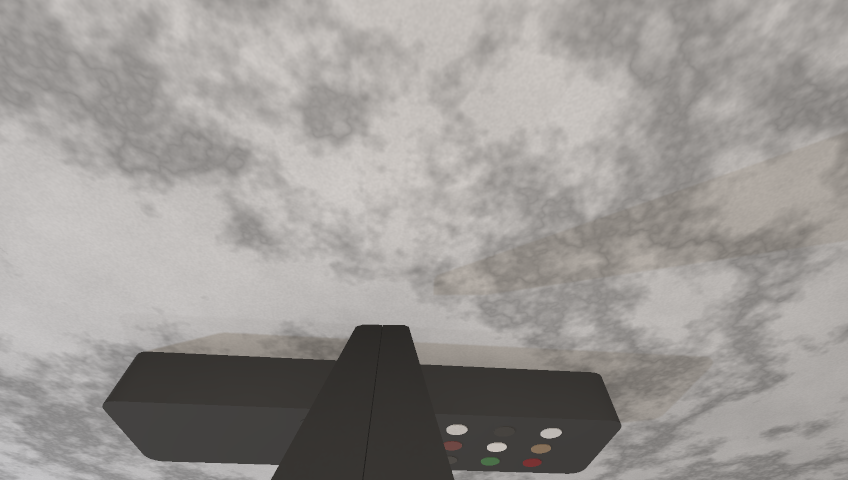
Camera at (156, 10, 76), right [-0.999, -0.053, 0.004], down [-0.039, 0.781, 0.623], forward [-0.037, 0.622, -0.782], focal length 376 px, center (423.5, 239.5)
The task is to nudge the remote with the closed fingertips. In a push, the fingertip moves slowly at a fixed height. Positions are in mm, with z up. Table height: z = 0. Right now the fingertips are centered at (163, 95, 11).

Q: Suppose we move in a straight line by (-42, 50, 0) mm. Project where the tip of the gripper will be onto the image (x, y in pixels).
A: (501, 422)

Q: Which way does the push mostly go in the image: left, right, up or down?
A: right

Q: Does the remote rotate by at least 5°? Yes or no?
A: Yes
